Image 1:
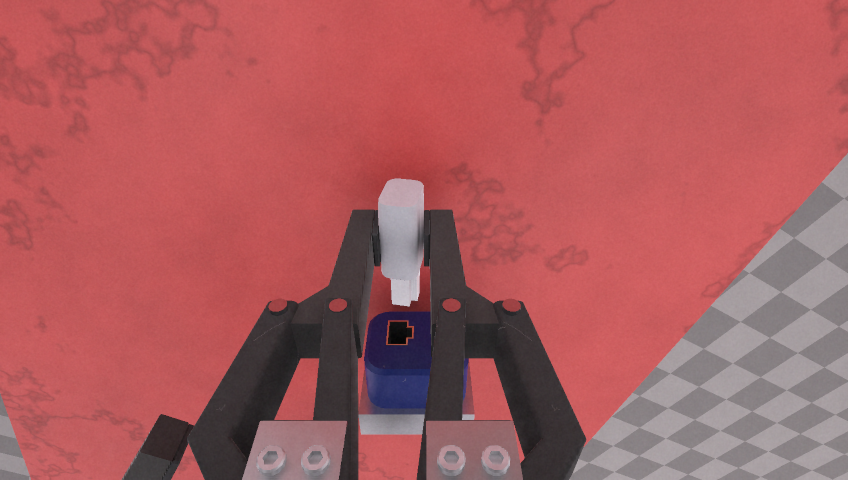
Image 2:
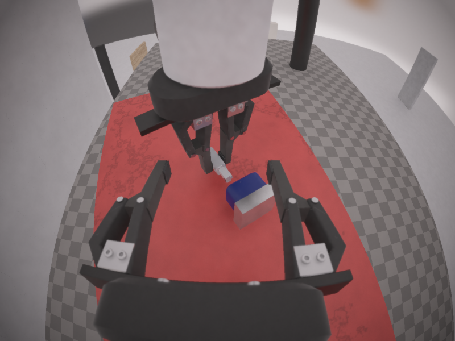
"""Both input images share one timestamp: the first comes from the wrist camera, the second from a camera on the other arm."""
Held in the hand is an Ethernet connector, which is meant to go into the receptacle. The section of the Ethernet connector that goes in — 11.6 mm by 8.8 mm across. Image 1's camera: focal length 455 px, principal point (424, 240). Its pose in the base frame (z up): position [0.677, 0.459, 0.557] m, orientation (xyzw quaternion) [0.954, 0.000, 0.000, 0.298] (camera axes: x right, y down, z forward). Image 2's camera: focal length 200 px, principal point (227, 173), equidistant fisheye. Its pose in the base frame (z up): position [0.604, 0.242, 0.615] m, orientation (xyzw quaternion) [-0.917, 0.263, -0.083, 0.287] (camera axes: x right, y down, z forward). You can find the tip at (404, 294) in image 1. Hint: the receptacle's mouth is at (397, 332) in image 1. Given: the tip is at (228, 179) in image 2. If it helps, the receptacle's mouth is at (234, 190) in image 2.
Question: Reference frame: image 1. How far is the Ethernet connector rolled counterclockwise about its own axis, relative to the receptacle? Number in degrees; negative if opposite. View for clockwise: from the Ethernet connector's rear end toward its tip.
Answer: -10
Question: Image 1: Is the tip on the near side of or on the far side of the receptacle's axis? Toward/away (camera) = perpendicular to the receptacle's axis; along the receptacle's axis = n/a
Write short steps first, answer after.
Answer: Image 1: tip at (404, 294), receptacle at (397, 332)
Image 2: tip at (228, 179), receptacle at (234, 190)
Let g be the gap along the axis, d the offset away from image 1's camera, and s the offset to the right in image 1
s ≈ 3.1 mm
In image 1 it looks 13.7 mm out along the axis: 0.69 g + 0.72 d - 0.01 s = 13.7
In image 2 it looks 13.9 mm out along the axis: 0.92 g - 0.37 d - 0.16 s = 13.9
Solving: g = 16.8 mm, d = 2.9 mm
So: far side
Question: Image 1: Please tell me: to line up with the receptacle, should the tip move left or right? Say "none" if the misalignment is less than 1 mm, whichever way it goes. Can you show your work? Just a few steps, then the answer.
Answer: Tip at (404, 294), receptacle at (397, 332)
Gap along the axis ≈ 16.8 mm
Pushed straight in, it lands at (405, 326)
Its miss has a component of 7.8 px right
Scale that way ≈ 2.54 px/mm
Offset = 7.8 / 2.54 = 3.1 mm
So: left
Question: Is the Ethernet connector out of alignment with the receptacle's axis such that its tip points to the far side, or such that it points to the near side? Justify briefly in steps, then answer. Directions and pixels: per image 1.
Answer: If it were straight, the Ethernet connector would be seen about 48° from end-on
It's seen about 46° from end-on
Its rear end leans 48 - 46 = 2° to the near side, so its tip points to the far side
So: far side
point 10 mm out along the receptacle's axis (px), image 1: (396, 313)
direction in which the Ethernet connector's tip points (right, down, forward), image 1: [-0.01, 0.80, 0.60]
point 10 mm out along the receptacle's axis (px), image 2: (229, 183)
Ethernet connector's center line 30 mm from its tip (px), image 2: (215, 161)
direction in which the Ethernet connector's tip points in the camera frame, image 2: [0.52, 0.72, -0.45]
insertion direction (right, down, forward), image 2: [0.53, 0.70, -0.48]
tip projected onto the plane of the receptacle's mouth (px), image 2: (236, 190)
